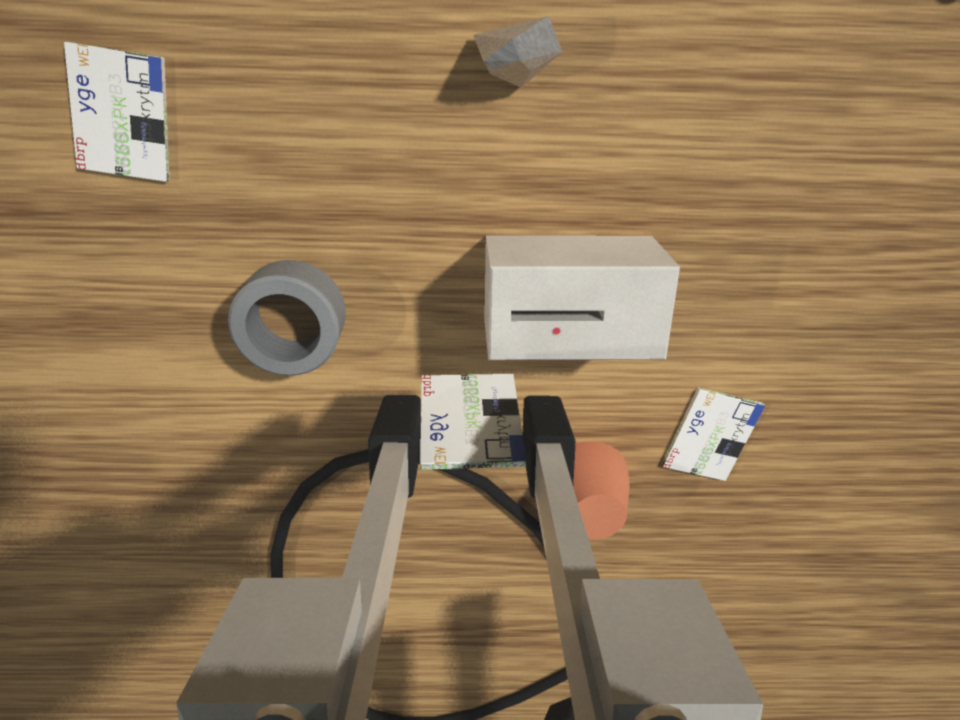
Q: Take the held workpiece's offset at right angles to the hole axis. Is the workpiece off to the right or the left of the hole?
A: It's off to the left.

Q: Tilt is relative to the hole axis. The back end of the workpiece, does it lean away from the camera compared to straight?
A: Yes

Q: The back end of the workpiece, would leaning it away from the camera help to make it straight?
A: No

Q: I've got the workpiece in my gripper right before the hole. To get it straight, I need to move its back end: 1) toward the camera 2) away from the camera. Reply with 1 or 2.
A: 1

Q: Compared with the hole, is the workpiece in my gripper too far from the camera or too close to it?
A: It's too far from the camera.
